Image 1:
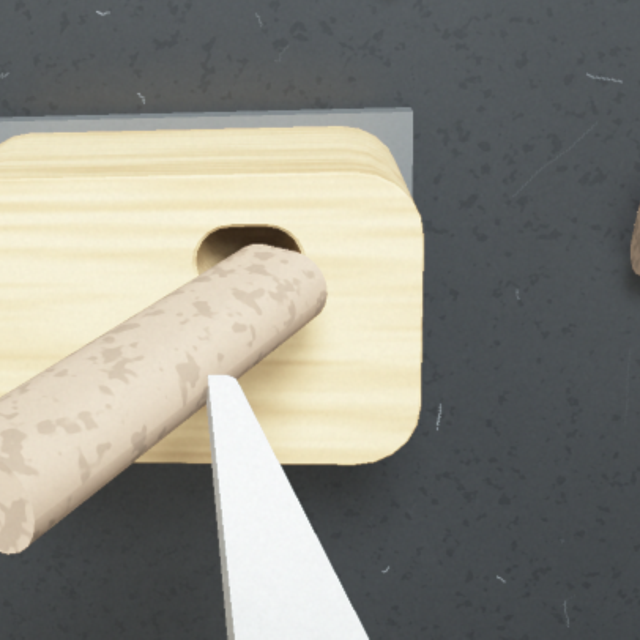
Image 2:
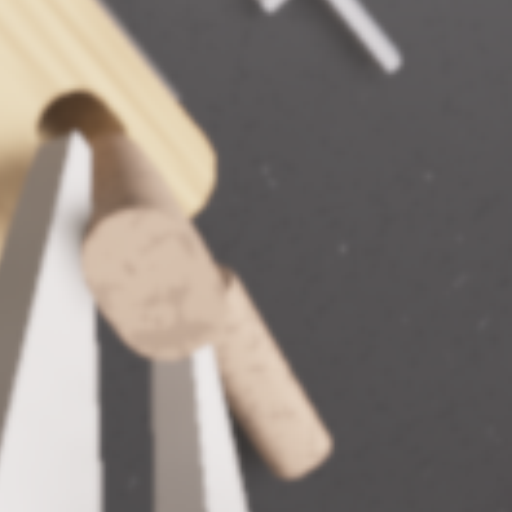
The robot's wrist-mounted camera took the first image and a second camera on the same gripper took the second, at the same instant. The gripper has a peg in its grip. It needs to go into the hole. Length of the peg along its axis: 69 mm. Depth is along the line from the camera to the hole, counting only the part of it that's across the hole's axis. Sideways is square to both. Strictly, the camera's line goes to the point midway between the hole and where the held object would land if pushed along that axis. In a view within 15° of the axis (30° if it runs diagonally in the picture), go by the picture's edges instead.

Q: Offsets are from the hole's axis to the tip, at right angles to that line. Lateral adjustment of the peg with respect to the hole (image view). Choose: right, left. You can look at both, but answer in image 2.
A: Left
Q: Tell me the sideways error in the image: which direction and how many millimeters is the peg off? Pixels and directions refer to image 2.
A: Right, 1.0 mm
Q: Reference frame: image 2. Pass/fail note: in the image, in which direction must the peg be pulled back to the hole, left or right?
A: Left
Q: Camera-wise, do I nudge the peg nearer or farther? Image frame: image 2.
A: nearer
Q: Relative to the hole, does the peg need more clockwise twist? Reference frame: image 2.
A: No.
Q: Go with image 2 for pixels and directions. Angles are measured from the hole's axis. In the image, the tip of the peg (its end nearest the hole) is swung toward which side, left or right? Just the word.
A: right
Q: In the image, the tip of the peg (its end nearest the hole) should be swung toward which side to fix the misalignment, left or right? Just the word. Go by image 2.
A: left
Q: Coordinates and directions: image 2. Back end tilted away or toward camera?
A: toward
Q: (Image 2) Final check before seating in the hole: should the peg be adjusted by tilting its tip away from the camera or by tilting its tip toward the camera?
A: It should be adjusted by tilting its tip 28° toward the camera.
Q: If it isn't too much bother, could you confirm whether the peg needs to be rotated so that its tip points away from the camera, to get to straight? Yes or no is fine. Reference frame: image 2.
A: No
